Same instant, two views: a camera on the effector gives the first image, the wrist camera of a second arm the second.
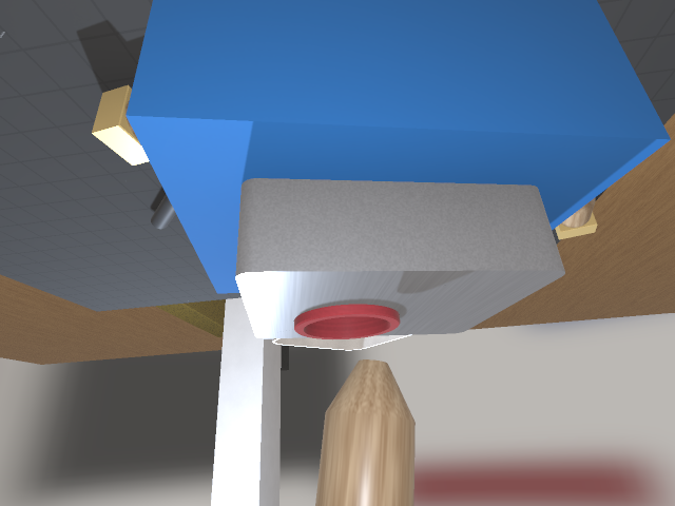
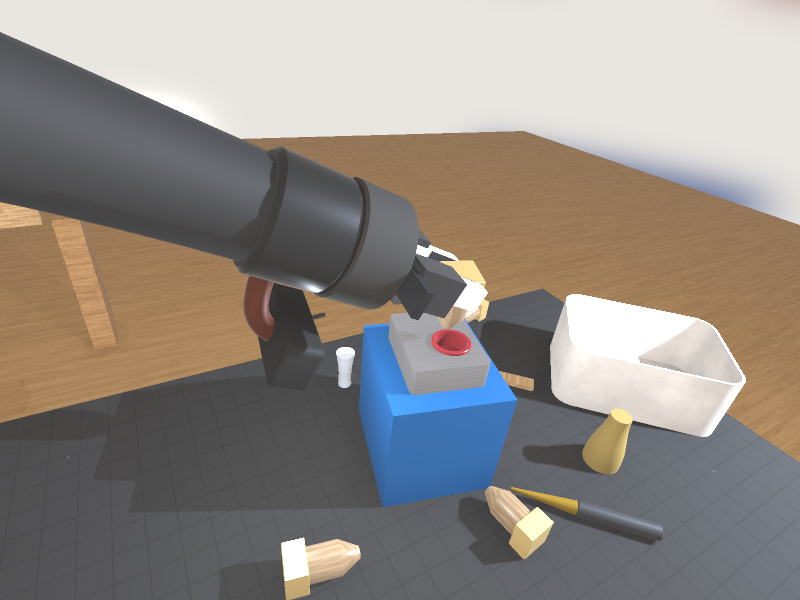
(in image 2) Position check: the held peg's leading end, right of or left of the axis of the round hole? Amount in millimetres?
Left, 5.6 mm
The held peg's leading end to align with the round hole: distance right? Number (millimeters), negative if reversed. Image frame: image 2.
5.6
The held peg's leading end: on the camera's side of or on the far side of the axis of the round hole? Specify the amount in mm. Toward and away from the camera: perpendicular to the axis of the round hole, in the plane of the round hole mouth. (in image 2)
Far side, 3.8 mm
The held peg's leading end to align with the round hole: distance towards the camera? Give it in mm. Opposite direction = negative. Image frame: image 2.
3.8
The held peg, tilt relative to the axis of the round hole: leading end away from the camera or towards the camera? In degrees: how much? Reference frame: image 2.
Away, 8°
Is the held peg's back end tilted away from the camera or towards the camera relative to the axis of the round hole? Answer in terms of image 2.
Towards
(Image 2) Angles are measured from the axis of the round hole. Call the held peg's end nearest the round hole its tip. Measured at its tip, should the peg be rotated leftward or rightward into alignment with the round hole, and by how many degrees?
Rightward, 5°
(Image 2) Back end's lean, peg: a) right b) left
a
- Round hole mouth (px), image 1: (347, 328)
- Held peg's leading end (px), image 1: (373, 362)
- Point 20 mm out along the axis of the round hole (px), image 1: (352, 403)
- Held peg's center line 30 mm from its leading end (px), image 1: (365, 492)
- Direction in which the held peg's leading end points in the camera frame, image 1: [0.10, -0.90, 0.42]
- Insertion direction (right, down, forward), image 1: [-0.05, -0.91, 0.42]
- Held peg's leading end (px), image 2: (446, 325)
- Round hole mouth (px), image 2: (451, 340)
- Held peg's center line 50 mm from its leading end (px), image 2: (462, 272)
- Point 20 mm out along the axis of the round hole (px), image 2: (455, 318)
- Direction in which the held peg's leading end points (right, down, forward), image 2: [-0.15, 0.75, 0.64]
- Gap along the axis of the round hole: 10.2 mm
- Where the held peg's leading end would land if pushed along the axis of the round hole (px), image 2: (444, 336)
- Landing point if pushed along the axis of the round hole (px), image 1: (369, 325)
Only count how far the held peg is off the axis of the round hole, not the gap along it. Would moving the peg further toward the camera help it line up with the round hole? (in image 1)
No
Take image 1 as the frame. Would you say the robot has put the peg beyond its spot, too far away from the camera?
No
